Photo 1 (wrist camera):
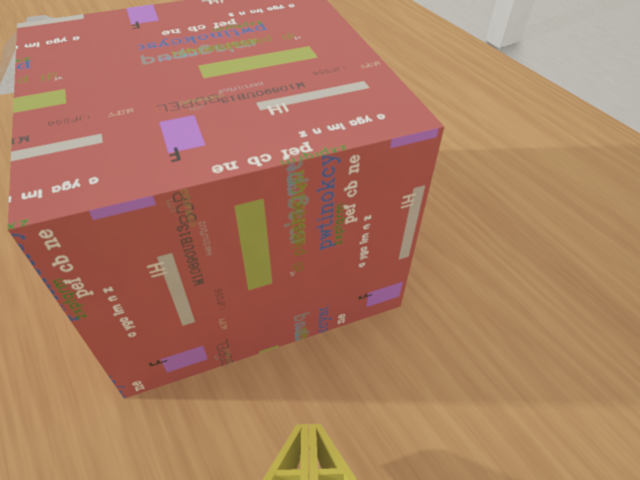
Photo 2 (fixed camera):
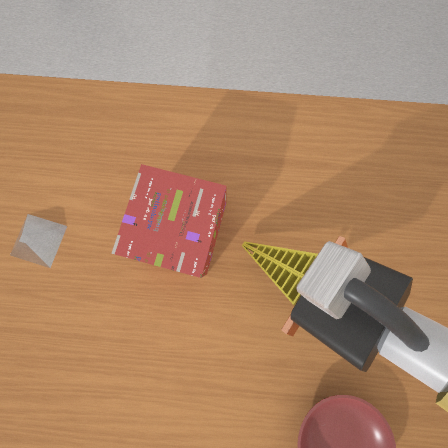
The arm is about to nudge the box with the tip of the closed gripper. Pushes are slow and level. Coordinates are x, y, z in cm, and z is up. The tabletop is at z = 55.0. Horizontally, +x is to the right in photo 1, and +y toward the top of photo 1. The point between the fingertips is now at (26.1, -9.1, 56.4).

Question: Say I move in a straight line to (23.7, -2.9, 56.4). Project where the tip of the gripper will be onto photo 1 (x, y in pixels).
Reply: (242, 249)

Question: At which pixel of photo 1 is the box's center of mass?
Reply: (223, 175)

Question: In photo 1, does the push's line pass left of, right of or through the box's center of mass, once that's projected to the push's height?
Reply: Through it

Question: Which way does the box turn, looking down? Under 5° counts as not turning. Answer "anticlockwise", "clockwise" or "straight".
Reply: straight
